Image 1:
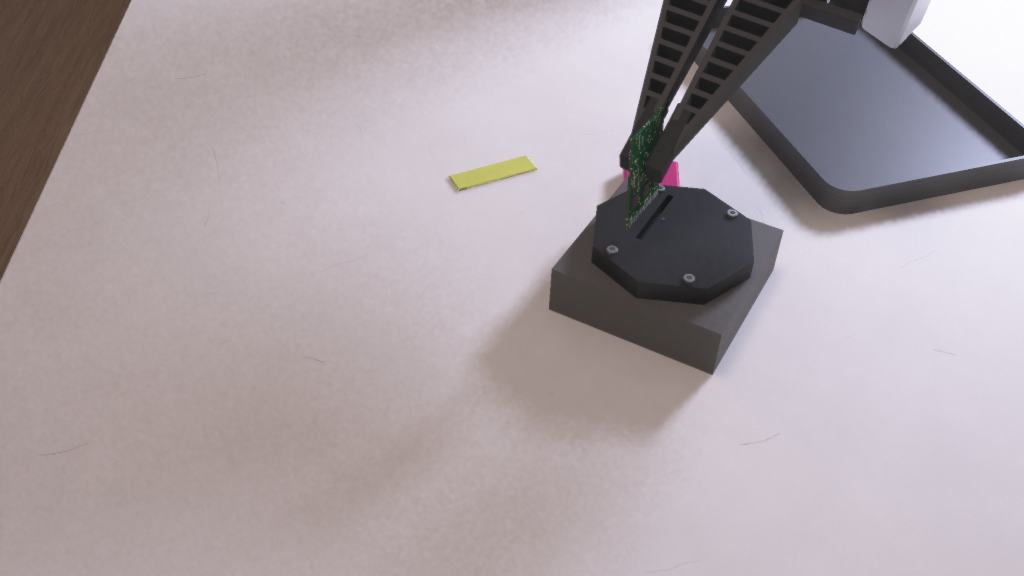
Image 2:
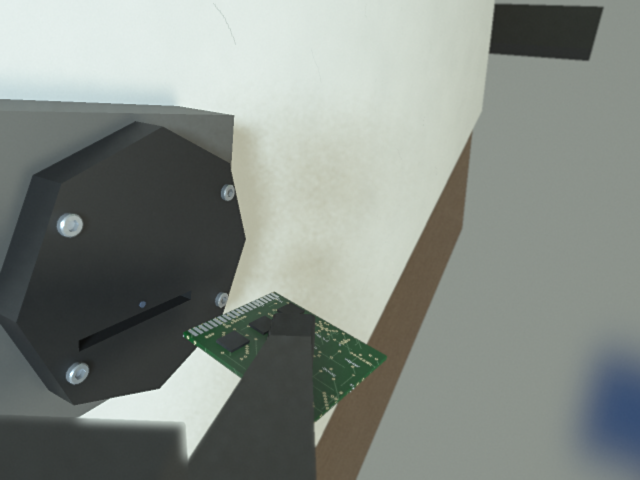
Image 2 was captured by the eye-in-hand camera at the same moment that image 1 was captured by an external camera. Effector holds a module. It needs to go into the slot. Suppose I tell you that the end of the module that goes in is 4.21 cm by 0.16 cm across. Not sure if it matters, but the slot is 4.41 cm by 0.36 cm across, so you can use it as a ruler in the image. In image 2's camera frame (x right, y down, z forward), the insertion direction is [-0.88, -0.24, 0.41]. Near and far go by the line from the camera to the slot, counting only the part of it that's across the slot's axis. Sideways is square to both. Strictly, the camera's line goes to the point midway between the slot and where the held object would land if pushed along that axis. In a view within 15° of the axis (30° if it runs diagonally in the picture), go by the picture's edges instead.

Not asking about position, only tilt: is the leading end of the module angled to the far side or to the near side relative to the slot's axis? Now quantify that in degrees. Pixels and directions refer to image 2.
far side, 2°
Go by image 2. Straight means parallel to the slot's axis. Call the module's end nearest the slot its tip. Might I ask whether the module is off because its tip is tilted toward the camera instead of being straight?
No
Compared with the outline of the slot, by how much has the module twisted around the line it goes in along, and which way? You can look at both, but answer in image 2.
Anticlockwise, 2°.
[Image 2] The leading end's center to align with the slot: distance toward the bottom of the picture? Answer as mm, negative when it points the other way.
12.7
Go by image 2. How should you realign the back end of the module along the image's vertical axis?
Tilt it up
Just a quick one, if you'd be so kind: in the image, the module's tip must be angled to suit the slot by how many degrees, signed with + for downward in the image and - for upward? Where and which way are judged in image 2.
+9°
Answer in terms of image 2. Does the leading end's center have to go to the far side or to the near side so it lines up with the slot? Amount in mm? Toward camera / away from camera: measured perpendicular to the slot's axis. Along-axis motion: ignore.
near side, 18.0 mm
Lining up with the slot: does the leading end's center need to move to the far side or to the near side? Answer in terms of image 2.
near side
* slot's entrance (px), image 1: x=655, y=216
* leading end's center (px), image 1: x=642, y=210
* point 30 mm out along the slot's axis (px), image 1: x=661, y=171
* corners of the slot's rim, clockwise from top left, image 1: x=668, y=194, x=674, y=196, x=641, y=240, x=635, y=237
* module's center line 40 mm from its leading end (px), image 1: x=647, y=140
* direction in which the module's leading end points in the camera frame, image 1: [0.01, 0.84, 0.54]
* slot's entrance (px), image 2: x=142, y=317
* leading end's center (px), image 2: x=233, y=311
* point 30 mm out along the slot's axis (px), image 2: x=216, y=349
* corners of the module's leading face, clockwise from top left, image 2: x=183, y=331, x=273, y=291, x=272, y=294, x=183, y=335
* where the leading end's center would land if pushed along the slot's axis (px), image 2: x=191, y=295
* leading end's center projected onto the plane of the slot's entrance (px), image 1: x=638, y=238
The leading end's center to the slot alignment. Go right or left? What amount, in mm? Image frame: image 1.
right, 7.2 mm
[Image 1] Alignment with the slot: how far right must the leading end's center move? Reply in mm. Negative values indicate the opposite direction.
7.2
